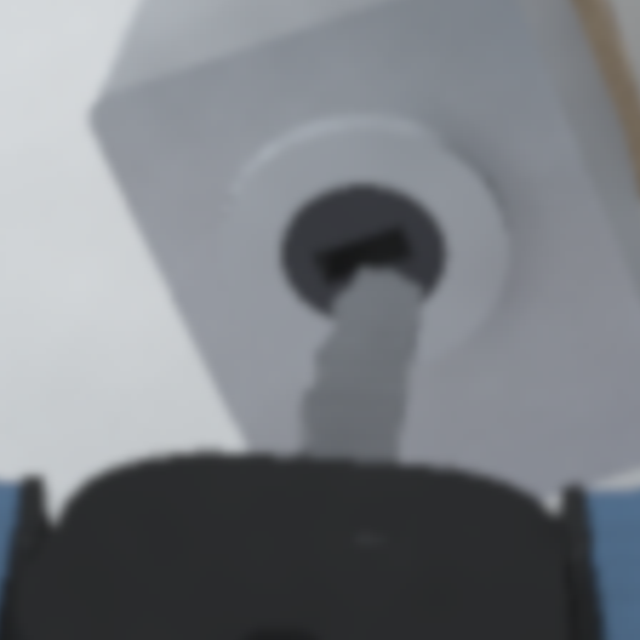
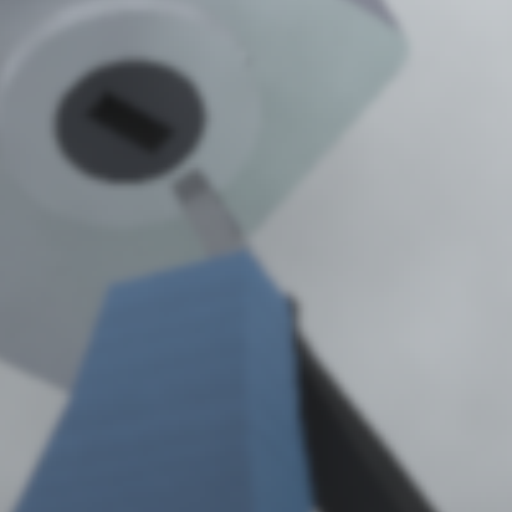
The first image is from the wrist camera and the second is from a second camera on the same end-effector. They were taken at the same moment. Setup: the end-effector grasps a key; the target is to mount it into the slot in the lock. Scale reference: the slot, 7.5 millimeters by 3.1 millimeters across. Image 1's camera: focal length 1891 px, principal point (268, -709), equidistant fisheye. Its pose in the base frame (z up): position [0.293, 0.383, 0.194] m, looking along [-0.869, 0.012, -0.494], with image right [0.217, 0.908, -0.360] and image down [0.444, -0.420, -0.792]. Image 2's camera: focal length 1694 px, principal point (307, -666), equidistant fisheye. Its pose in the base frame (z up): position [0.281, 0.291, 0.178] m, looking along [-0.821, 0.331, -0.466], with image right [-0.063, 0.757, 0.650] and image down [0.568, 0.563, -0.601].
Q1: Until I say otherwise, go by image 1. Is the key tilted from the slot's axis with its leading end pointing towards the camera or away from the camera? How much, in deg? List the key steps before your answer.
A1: Leading end at (374, 286)
30 mm back along its center line: (330, 473)
If it were straight, that would be at (358, 527)
The difference has a component of 49.6 px towards the camera
At about 13.35 px/mm, that's 49.6 / 13.35 = 3.7 mm
Its tail end leans asin(3.7 / 30) = 7° that way, so its leading end points away from the camera
=> away, 7°

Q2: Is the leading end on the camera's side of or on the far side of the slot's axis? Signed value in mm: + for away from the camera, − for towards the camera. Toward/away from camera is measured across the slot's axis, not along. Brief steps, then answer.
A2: Image 1: leading end at (374, 286), slot at (363, 255)
Image 2: leading end at (190, 184), slot at (130, 123)
Let g be the gap along the axis, d the offset away from image 1's camera, and s the offset to the right in image 1
s ≈ 1.0 mm
In image 1 it looks 2.2 mm out along the axis: 0.48 g + 0.88 d - 0.01 s = 2.2
In image 2 it looks 3.3 mm across the axis (right is positive): -0.96 d + 0.28 s = 3.3
Solving: g = 10.4 mm, d = -3.1 mm
=> -3.1

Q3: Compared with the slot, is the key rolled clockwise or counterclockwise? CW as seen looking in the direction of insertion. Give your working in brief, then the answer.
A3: Across its leading end, its midline runs from (360, 285) to (389, 287)
Matched to the slot, that would run from (361, 290) to (388, 282)
So it's rolled about 23° clockwise
=> clockwise

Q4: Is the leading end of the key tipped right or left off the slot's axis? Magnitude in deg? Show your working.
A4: Leading end at (374, 286)
30 mm back along its center line: (330, 473)
If it were straight, that would be at (358, 527)
The difference has a component of 32.1 px left
At about 17.63 px/mm, that's 32.1 / 17.63 = 1.8 mm
Its tail end leans asin(1.8 / 30) = 3° that way, so its leading end points right
=> right, 3°
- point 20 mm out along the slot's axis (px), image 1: (352, 389)
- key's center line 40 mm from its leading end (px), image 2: (365, 480)
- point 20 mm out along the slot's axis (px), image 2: (169, 264)
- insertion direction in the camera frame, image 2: [-0.23, -0.11, 0.97]
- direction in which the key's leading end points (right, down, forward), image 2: [-0.31, 0.00, 0.95]
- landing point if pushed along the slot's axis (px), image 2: (168, 114)
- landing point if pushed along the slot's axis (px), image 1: (378, 221)
